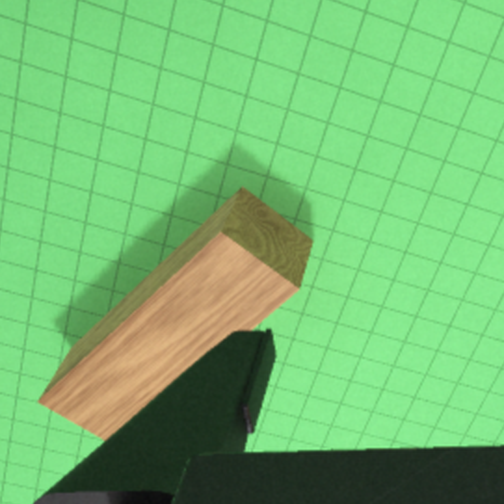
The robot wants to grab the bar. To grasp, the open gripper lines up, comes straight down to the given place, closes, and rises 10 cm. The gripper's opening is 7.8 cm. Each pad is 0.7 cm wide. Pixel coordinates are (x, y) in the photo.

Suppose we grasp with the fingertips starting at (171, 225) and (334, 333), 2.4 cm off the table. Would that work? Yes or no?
Yes
